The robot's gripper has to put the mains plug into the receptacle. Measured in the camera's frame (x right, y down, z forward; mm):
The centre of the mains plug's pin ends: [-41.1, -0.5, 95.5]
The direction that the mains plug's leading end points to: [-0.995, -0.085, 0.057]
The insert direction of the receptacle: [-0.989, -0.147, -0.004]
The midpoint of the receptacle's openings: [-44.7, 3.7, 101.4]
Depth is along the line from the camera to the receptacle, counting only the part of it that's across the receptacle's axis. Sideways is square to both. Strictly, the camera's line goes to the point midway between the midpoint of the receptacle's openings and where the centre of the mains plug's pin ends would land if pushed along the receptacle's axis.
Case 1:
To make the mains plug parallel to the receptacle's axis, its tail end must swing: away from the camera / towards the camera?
away
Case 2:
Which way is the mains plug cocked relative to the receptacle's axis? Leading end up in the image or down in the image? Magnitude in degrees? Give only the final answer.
3° down
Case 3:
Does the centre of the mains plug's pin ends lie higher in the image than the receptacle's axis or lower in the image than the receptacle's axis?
higher
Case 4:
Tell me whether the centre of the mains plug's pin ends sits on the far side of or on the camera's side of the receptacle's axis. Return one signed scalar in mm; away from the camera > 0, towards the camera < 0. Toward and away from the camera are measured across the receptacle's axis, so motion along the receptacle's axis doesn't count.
-6
